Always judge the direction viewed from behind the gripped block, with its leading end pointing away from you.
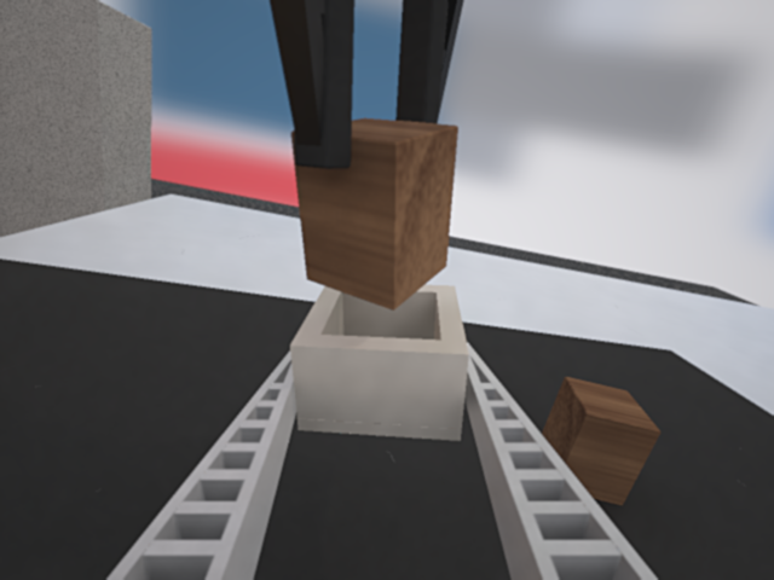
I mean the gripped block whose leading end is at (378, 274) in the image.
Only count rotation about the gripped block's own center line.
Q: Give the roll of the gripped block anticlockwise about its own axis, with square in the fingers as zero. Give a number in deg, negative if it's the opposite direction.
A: 0
